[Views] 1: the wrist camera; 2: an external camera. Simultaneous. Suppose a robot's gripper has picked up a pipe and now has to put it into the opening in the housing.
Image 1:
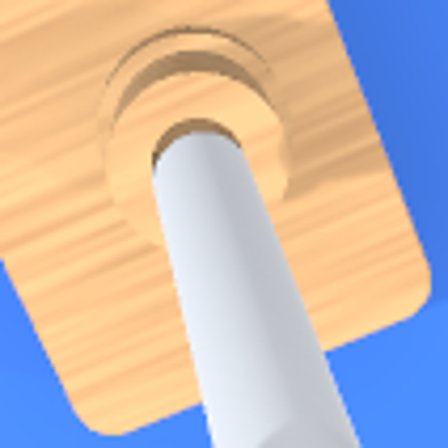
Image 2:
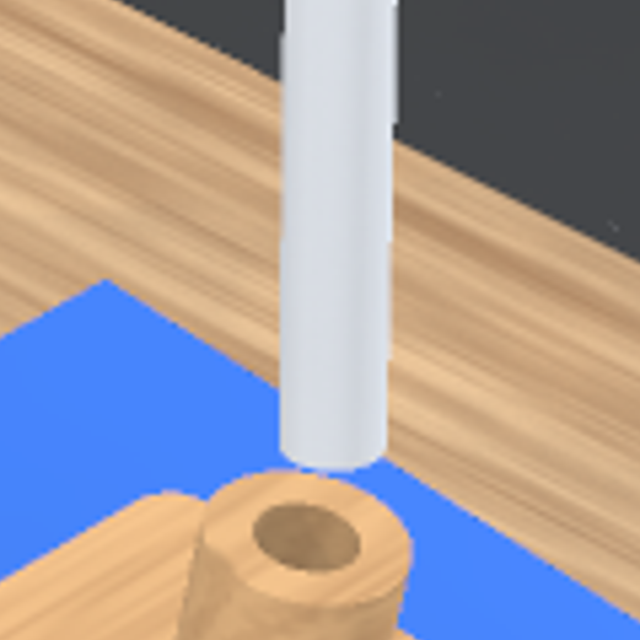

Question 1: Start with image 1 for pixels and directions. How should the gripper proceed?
Tilt the pipe's back end 5° left and 11° up in the image, pivoting on its tip. Shift the pipe 0.7 mm down in the image. Then slide it straight in.
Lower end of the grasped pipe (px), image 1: (201, 179)
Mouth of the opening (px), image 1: (198, 165)
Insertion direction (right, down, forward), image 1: [-0.01, -0.33, 0.94]
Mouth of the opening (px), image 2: (306, 537)
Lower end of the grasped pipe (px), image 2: (332, 443)
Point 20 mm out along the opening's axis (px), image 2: (345, 370)
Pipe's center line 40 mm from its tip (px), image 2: (339, 60)
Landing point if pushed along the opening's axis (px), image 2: (309, 542)
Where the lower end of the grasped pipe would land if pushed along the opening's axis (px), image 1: (198, 158)
